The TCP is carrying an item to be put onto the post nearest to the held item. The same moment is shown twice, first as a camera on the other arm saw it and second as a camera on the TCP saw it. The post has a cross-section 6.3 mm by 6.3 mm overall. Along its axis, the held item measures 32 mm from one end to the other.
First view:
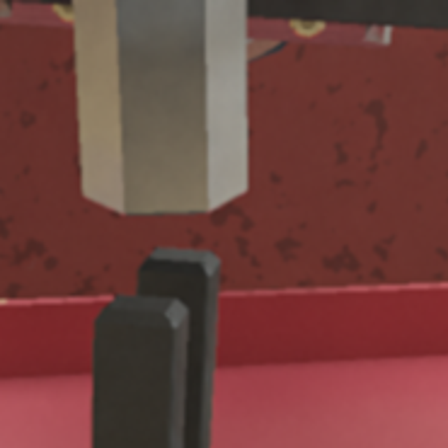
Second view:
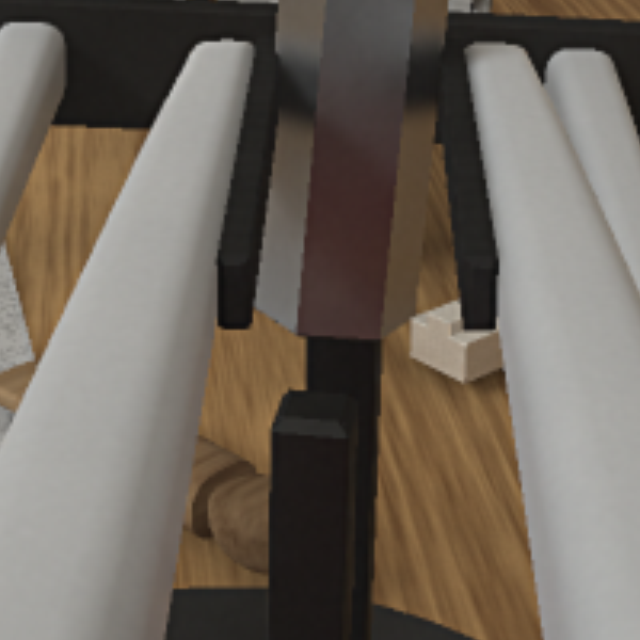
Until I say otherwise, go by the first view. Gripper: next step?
Tilt the item's top 3.7° right and 5.4° to the far side, pivoting on its leading end. Roll it 10.6° clockwise, as seen from its top. Shift the item 1.4 mm right and 4.7 mm to the far side. Then slide it straight on.

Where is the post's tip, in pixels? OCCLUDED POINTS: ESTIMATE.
(179, 254)

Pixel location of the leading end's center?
(165, 195)

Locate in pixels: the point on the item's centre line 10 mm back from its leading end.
(161, 70)

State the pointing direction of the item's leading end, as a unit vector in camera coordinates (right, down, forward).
[0.03, 0.88, 0.47]

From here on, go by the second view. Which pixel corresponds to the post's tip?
(315, 405)

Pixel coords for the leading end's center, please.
(334, 314)

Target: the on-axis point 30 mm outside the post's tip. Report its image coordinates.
(324, 46)

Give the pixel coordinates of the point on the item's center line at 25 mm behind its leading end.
(362, 13)

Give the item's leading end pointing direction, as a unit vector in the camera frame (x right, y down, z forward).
[-0.09, 0.97, 0.22]

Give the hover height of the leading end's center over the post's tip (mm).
5.7 mm

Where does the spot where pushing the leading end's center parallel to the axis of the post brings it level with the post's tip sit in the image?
(332, 377)

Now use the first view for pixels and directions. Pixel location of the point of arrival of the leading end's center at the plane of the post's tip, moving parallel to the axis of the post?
(162, 265)
